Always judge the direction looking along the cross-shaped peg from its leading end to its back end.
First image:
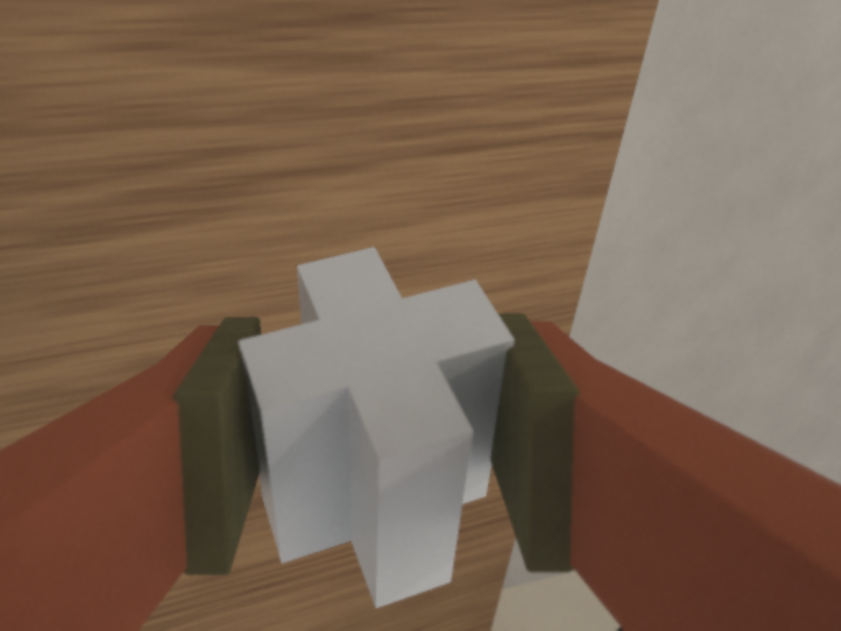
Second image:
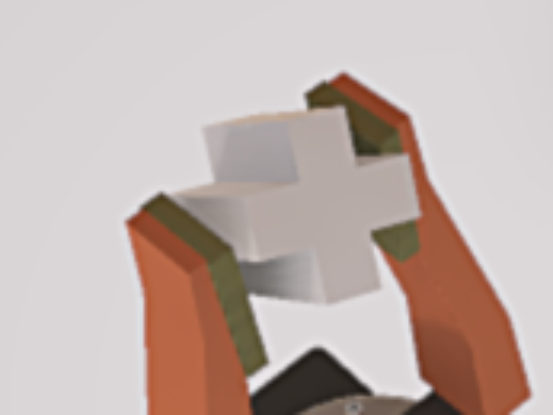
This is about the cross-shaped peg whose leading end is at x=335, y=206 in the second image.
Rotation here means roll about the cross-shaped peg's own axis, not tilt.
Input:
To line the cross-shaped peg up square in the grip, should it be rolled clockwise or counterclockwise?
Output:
Counterclockwise
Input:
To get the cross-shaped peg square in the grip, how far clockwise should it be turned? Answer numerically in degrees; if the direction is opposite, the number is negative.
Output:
-19
